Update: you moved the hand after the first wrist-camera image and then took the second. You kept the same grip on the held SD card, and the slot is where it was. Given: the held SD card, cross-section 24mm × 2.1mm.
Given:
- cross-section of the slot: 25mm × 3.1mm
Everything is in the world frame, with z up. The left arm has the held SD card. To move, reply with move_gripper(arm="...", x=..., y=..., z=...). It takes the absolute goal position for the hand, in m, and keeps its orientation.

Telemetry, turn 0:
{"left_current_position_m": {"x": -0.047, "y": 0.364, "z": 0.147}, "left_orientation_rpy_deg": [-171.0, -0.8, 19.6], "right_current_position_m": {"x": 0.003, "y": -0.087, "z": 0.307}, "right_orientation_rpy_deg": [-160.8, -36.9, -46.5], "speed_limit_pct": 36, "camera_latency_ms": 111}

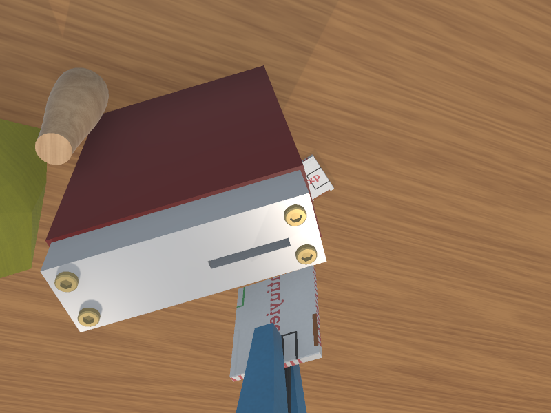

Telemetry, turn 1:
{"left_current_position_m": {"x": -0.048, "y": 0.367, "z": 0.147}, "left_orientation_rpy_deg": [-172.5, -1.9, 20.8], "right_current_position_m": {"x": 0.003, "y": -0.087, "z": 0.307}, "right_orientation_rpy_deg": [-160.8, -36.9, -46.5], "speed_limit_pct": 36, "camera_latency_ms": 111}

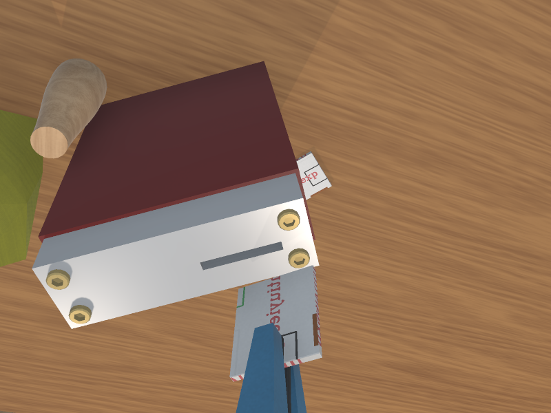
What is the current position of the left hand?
{"x": -0.048, "y": 0.367, "z": 0.147}
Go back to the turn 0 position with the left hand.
move_gripper(arm="left", x=-0.047, y=0.364, z=0.147)
